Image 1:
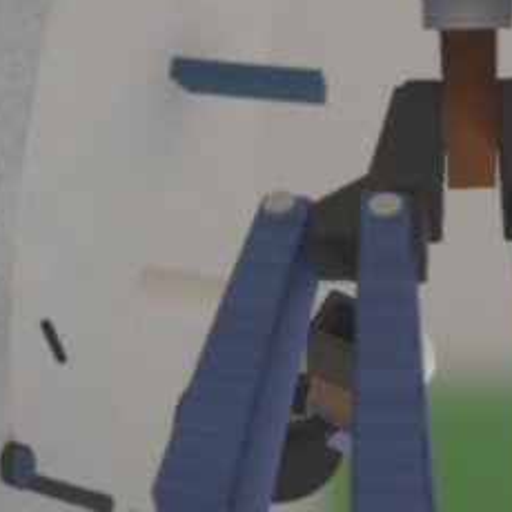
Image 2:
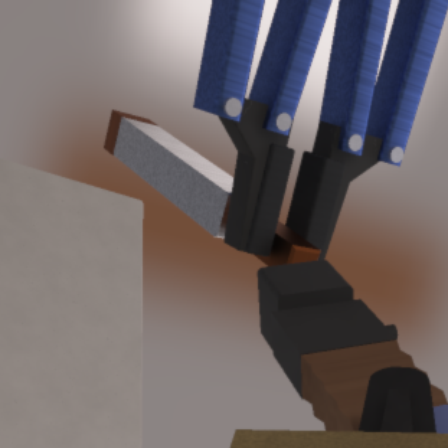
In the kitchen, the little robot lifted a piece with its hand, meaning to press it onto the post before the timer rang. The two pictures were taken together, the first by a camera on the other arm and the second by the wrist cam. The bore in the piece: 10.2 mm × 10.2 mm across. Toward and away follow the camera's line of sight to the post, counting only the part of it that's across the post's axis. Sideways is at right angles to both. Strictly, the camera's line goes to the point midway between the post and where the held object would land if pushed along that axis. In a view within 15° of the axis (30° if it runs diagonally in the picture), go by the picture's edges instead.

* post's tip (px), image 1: [471, 174]
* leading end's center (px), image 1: [345, 321]
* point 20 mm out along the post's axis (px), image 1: [473, 235]
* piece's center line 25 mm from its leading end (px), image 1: [343, 361]
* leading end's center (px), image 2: [294, 297]
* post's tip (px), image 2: [303, 265]
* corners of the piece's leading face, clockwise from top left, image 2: [256, 267], [328, 258], [329, 325], [260, 336]
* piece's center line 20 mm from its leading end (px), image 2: [324, 335]
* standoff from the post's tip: 49 mm
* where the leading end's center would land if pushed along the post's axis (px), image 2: [201, 223]
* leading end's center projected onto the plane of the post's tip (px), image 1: [307, 195]
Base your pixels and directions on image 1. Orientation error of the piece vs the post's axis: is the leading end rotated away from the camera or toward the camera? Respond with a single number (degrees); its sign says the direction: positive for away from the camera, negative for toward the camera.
-4
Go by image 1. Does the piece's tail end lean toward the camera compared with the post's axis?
no
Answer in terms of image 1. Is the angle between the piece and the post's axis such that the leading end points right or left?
right
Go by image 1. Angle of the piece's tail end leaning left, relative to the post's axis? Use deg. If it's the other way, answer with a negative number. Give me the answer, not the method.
10
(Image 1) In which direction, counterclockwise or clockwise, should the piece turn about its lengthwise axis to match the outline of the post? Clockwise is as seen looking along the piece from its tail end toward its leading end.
clockwise
